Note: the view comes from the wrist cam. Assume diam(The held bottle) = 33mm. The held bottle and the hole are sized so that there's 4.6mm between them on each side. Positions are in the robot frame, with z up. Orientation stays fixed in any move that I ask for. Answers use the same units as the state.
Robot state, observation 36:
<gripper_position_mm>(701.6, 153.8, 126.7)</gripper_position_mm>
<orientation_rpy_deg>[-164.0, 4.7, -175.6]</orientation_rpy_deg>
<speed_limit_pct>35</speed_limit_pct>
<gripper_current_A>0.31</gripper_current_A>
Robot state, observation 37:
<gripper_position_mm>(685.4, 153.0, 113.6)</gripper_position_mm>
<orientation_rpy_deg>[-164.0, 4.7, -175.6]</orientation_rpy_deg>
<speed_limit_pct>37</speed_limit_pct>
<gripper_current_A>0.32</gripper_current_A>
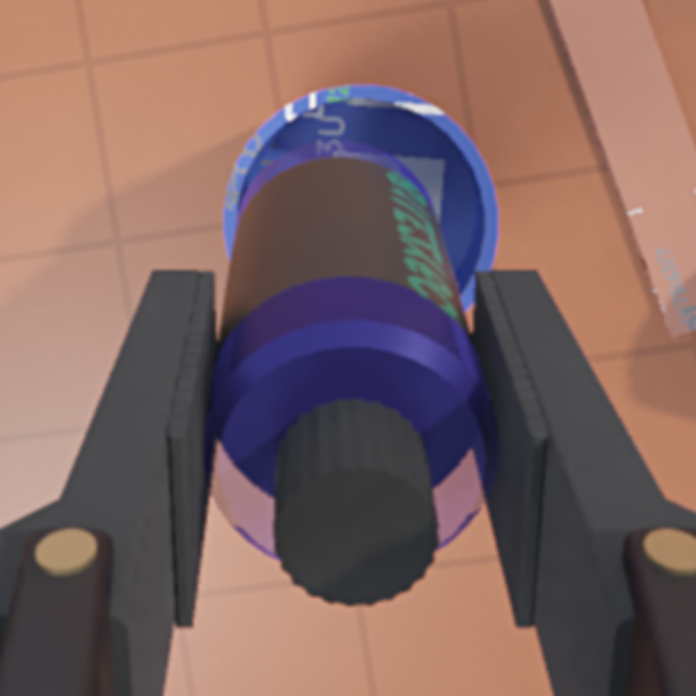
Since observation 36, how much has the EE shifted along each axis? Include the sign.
(-16.2, -0.8, -13.1)

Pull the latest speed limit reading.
37%
